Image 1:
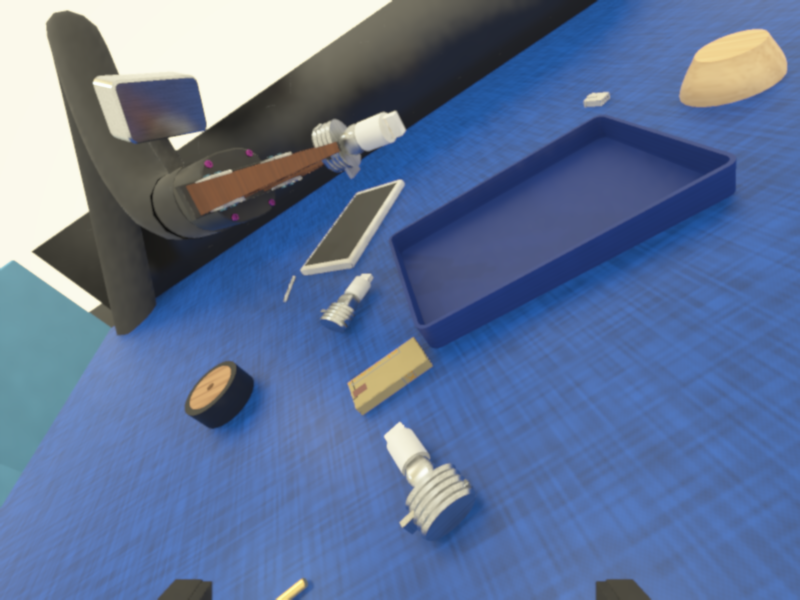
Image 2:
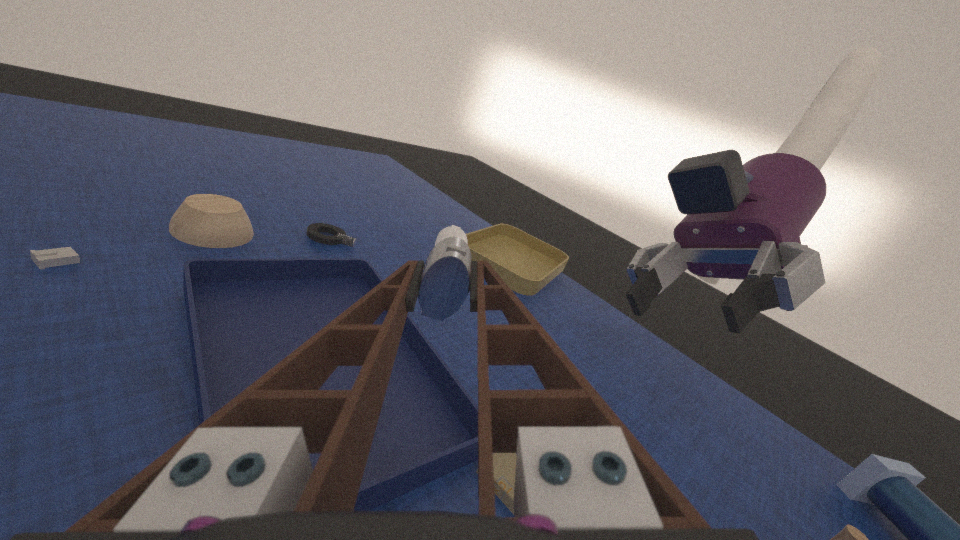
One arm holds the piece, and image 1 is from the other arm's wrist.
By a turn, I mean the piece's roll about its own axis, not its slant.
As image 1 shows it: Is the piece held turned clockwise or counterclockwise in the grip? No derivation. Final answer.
Counterclockwise

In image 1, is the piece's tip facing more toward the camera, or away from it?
Toward

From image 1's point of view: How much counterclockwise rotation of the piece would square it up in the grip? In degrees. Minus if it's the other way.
-19
